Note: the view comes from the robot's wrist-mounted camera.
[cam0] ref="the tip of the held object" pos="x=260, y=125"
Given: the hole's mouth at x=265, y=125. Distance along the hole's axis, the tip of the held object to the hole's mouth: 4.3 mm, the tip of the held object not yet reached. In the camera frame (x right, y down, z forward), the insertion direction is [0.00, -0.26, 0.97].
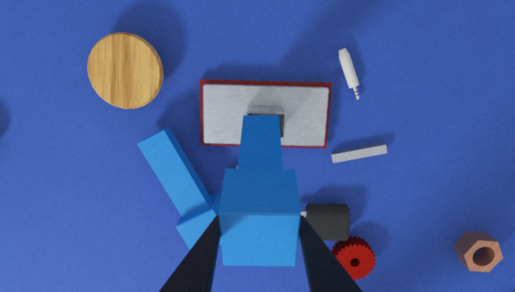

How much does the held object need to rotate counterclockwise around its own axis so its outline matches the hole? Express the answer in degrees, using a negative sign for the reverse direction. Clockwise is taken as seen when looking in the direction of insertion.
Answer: -2
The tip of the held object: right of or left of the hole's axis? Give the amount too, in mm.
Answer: Left, 4 mm
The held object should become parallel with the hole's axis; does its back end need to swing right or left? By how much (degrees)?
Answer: Right, 1 deg
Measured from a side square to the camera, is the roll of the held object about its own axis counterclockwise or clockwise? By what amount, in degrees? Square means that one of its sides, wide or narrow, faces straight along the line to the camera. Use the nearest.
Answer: 0 deg
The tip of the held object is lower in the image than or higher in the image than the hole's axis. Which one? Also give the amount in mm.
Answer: Higher, 1 mm
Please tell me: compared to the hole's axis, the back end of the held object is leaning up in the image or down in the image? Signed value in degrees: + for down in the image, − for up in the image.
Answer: 18
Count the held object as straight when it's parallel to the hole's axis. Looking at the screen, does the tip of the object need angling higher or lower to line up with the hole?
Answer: Lower
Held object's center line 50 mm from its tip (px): x=260, y=158
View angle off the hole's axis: 12 deg
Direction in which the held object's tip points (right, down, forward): [0.01, -0.55, 0.84]
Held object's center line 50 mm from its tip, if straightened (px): x=261, y=139
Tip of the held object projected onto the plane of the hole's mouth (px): x=260, y=124
